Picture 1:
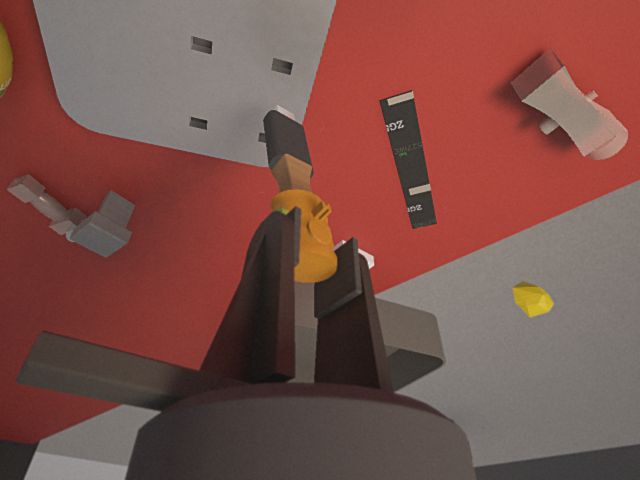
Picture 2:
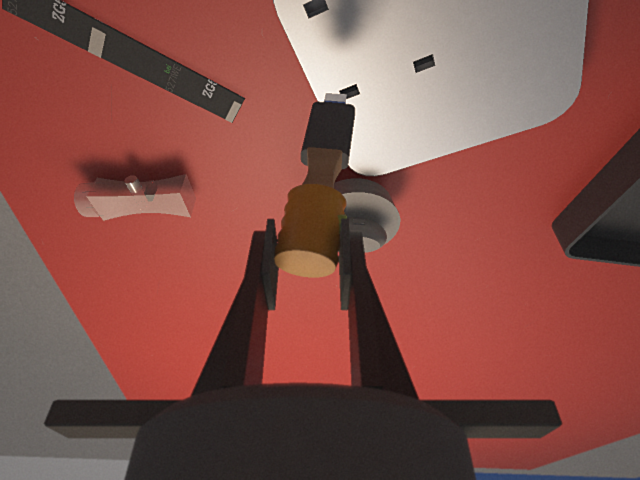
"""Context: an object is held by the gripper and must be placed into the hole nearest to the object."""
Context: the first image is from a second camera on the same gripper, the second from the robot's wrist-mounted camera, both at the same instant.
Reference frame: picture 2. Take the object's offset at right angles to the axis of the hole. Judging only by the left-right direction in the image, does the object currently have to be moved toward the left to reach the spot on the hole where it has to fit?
No
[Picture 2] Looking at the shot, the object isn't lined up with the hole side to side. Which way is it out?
Left
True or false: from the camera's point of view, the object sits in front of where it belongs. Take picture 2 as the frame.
True
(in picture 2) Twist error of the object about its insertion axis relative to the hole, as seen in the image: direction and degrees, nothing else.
clockwise 23.0°
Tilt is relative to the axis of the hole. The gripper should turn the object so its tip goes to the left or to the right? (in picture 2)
So the tip goes to the left.
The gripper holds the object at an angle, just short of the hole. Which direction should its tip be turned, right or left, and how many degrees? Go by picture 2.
Left, 8.4 degrees
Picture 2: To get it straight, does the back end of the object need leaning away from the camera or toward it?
Toward the camera
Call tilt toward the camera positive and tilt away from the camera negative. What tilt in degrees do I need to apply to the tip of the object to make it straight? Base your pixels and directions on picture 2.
-3.9°
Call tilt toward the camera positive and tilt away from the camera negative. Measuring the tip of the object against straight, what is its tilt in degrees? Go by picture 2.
+3.9°
